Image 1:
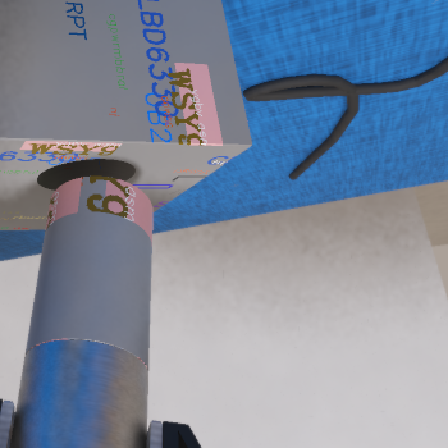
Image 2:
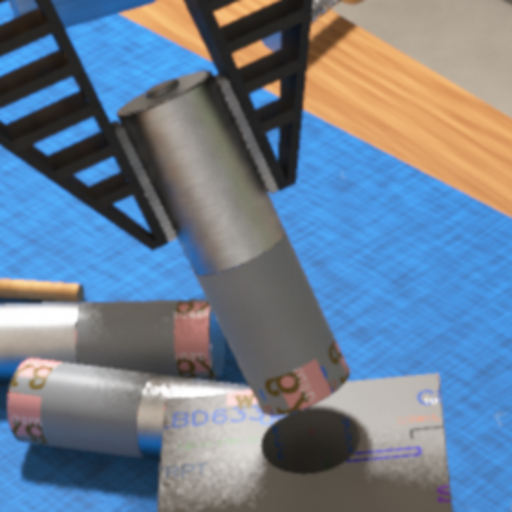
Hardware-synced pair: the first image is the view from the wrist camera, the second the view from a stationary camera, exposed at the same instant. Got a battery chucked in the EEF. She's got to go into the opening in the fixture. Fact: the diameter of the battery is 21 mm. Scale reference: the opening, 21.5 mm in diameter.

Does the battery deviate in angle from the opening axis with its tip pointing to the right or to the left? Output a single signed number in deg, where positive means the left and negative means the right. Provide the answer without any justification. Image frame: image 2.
-16

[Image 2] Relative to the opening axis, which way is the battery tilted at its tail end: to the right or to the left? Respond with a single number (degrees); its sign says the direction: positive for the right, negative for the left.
-16

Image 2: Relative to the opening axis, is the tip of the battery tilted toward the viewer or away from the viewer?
Toward

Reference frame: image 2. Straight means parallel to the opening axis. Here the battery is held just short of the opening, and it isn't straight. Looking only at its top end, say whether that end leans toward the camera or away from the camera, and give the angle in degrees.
Away from the camera, 19°

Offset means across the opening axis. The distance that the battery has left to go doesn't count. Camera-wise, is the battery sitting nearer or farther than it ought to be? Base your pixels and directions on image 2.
farther
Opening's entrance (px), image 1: (86, 176)
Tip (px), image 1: (101, 208)
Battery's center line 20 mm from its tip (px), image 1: (92, 294)
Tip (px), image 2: (306, 391)
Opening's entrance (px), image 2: (310, 440)
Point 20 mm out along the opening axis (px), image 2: (299, 369)
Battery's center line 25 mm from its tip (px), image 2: (257, 289)
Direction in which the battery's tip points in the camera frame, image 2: [0.35, 0.83, 0.43]
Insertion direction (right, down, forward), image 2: [0.03, 0.73, 0.68]
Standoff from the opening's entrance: 8.9 mm
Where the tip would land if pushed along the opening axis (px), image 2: (311, 423)
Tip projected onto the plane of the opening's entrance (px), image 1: (96, 167)

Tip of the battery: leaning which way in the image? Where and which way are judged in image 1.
Right

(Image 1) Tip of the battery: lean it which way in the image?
Left
